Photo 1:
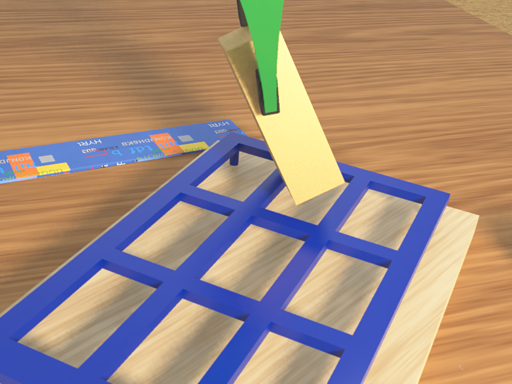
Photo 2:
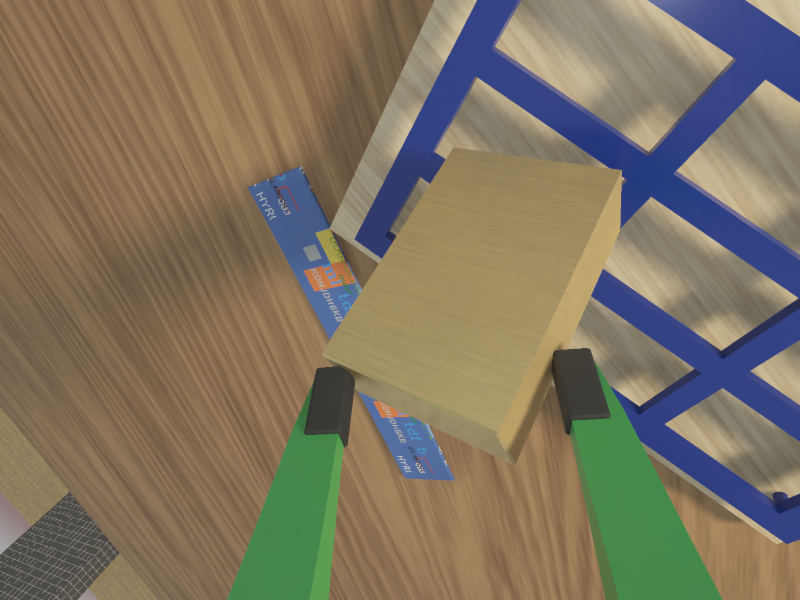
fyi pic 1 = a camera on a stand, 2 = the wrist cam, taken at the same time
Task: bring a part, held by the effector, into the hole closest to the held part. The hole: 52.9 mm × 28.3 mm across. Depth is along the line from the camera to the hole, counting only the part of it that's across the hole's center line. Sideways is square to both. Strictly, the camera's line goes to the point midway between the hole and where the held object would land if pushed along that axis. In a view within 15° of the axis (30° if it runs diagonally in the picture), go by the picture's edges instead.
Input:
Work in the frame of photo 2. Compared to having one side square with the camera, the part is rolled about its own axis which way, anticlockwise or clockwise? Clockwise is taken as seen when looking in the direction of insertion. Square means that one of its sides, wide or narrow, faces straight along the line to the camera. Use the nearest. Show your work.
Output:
Across its tip, its midline runs from (464, 174) to (619, 200)
Square to the camera, that would run from (463, 151) to (610, 223)
So it's rolled about 26° anticlockwise
Answer: Anticlockwise
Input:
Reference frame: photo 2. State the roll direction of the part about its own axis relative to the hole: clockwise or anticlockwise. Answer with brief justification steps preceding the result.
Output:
Across its tip, its midline runs from (464, 174) to (619, 200)
Matched to the hole, that would run from (466, 143) to (604, 229)
So it's rolled about 34° anticlockwise
Answer: Anticlockwise
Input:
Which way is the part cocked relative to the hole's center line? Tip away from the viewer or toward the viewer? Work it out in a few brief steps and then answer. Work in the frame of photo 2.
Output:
If it were straight, the part would be seen about 22° from end-on
It's seen about 52° from end-on
Its rear end leans 52 - 22 = 30° away from the viewer, so its tip points toward the viewer
Answer: Toward
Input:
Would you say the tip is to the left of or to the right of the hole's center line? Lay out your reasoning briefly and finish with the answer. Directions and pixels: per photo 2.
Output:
Tip at (535, 186), hole at (522, 167)
Gap along the axis ≈ 10.2 mm
Pushed straight in, it lands at (542, 175)
Its miss has a component of 20.8 px to the right
Scale that way ≈ 3.3 px/mm
Offset = 20.8 / 3.3 = 6.3 mm
Answer: Right
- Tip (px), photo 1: (310, 178)
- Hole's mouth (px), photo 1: (309, 190)
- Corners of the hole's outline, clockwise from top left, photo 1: (302, 161), (354, 176), (317, 225), (259, 206)
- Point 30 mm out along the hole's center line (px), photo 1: (317, 134)
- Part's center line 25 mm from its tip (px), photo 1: (289, 131)
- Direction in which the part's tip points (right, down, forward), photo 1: [0.41, 0.85, 0.34]
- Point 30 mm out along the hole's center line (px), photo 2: (498, 204)
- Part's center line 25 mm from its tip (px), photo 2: (499, 253)
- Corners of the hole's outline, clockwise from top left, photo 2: (475, 76), (627, 180), (564, 249), (430, 156)
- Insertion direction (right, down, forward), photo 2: [0.39, -0.52, 0.76]
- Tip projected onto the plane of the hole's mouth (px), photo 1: (307, 197)
